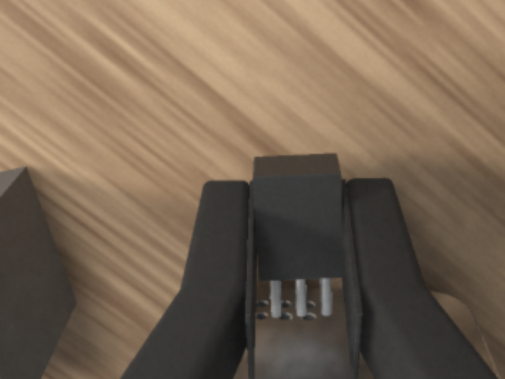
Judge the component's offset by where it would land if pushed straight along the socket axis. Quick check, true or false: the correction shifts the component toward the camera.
False
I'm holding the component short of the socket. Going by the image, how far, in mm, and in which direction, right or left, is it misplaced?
3.4 mm, right
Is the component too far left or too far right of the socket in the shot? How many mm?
Right, 3.4 mm
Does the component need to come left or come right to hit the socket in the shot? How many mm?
Left, 3.4 mm
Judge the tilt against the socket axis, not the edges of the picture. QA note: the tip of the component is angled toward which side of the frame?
Right
